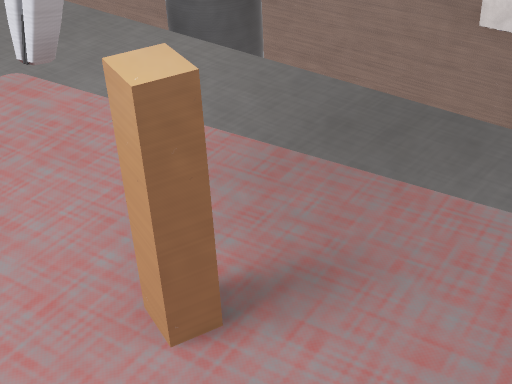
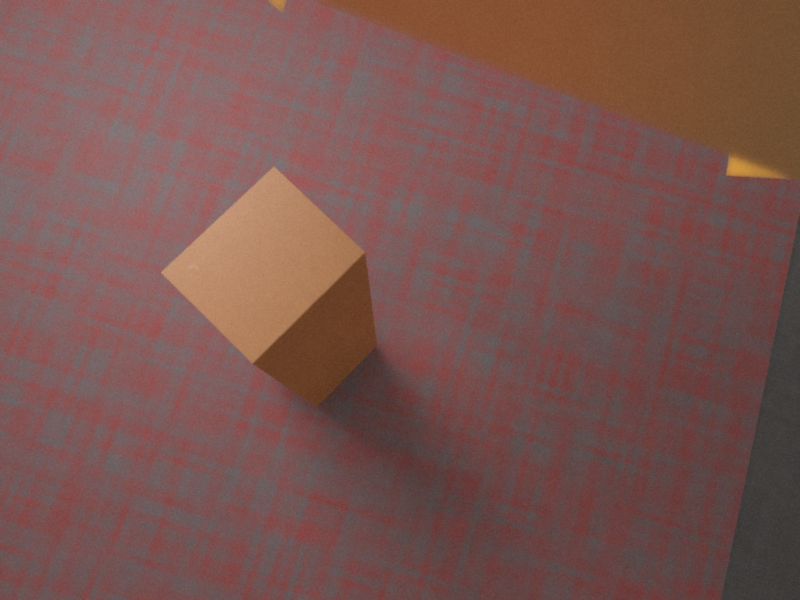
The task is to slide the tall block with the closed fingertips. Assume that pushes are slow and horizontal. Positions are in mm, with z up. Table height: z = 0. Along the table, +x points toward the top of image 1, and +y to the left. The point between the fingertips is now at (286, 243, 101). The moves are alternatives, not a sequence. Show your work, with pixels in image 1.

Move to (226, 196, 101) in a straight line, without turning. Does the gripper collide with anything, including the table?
Path of the gripper's tip: (36, 62) to (131, 128)
Height above the table: 101 mm to 101 mm
After 45 mm, a finger hits the tall block at (102, 58).
Answer: Yes.

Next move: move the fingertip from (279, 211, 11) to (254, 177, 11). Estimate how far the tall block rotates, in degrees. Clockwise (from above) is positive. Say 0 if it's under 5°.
Center of mass: (167, 204)
Path: (141, 247) to (213, 280)
Looking along the push, its line passes 16 mm left of the center of mass.
Pushing on the left turns it clockwise.
Answer: 47
